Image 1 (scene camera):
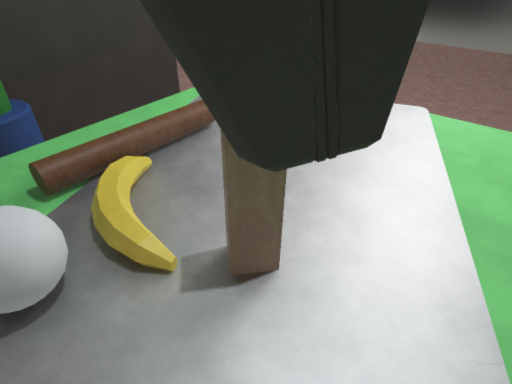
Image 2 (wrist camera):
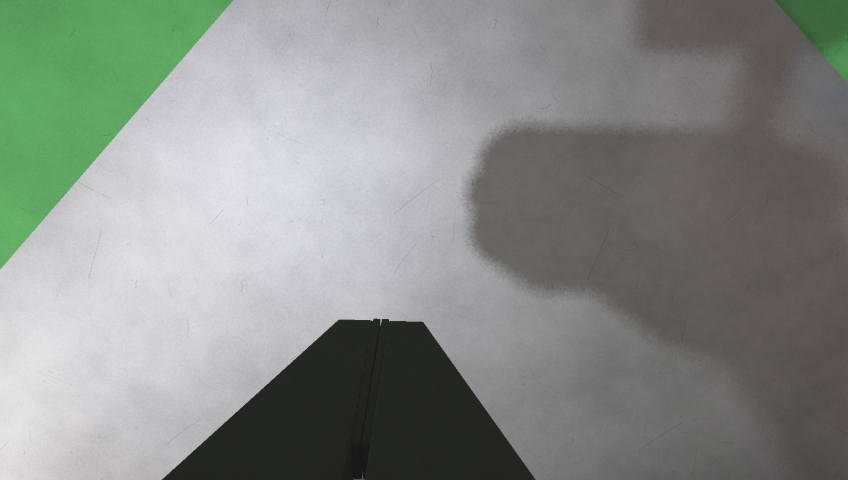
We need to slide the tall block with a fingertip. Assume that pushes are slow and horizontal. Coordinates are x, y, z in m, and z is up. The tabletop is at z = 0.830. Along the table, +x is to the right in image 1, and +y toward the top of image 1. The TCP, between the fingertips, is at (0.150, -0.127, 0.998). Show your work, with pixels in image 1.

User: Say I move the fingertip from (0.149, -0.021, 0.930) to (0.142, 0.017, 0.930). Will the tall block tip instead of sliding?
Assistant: Center of mass: (252, 195)
Path: (264, 169) to (252, 135)
The push is 0.100 m up, and the edge of the base is 0.015 m past the center of mass.
Tipping takes table friction over about 0.1, and most tables have more.
Answer: Yes
